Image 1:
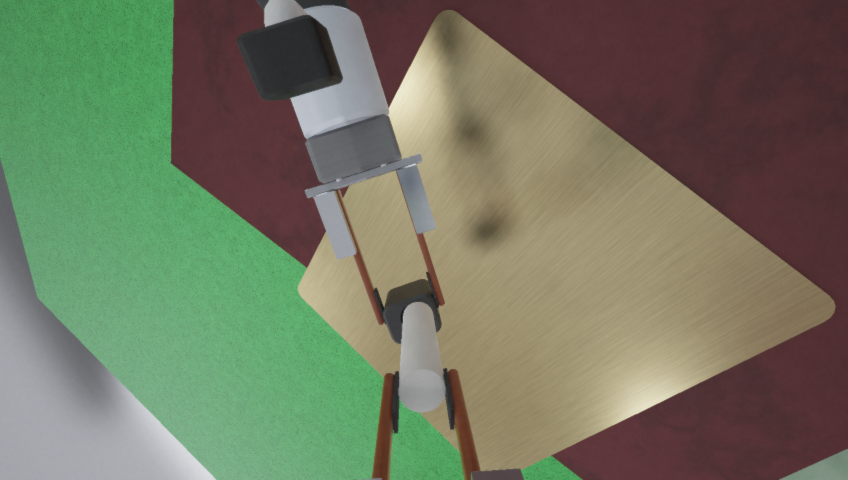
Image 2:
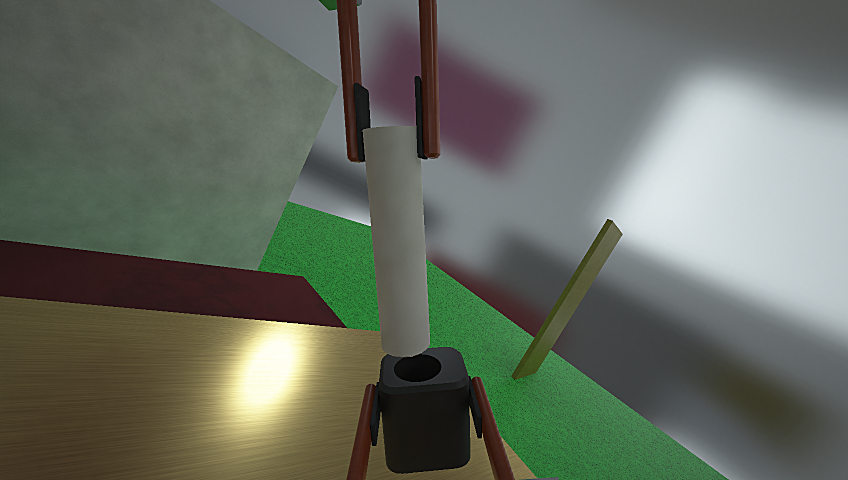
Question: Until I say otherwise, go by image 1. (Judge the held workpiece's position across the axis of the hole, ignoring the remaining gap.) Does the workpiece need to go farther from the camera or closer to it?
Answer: Farther from the camera, by 7.8 mm.
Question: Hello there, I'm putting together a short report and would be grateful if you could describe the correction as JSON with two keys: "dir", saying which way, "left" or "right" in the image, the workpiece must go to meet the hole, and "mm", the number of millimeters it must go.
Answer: {"dir": "left", "mm": 2.6}
